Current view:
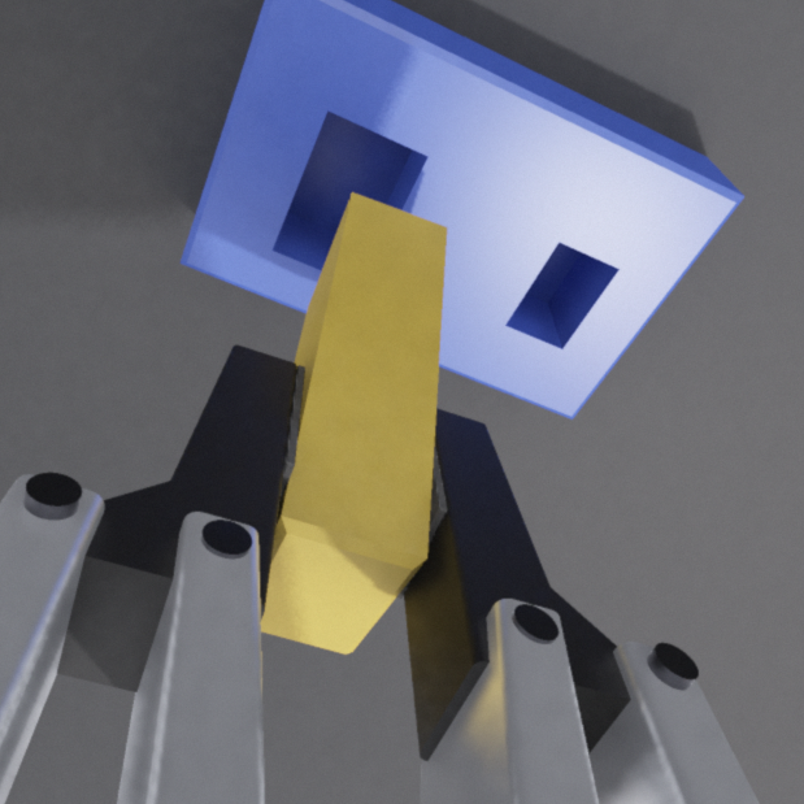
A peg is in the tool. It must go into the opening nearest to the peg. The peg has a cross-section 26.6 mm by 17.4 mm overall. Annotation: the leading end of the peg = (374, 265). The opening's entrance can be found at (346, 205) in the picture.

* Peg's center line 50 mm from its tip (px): (339, 479)
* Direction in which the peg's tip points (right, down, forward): [0.12, -0.73, 0.67]
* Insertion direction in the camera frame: [0.05, -0.60, 0.80]
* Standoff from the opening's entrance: 9 mm
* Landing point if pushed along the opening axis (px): (375, 245)
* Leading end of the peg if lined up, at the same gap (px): (344, 224)
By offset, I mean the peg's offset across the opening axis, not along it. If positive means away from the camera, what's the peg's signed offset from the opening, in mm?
+7 mm
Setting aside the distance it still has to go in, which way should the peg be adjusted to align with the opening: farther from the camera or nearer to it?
Nearer
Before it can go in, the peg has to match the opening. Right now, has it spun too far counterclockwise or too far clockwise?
counterclockwise
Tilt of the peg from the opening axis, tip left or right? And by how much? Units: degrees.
Right, 3 degrees
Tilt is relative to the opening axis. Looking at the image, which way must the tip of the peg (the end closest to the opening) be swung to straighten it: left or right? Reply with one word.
left
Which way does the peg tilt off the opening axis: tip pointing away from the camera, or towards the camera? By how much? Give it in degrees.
Towards, 10 degrees
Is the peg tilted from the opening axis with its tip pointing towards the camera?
Yes
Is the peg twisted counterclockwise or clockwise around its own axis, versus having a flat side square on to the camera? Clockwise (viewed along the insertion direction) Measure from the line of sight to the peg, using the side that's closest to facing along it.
Clockwise
